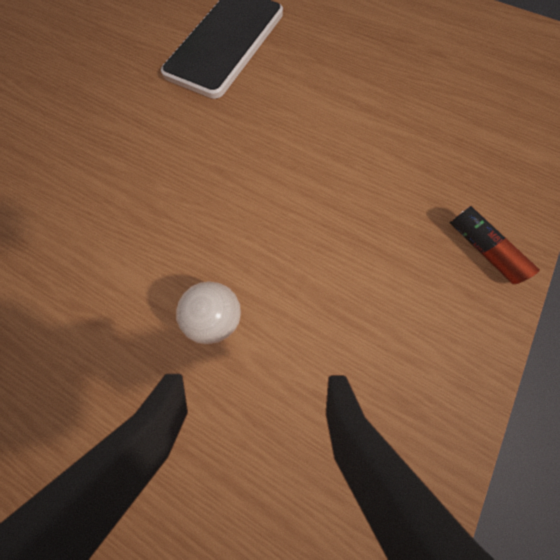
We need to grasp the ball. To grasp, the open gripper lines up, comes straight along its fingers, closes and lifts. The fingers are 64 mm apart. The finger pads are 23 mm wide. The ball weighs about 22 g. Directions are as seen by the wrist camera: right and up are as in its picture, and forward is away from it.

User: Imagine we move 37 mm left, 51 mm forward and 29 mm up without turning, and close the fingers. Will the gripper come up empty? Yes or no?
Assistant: No
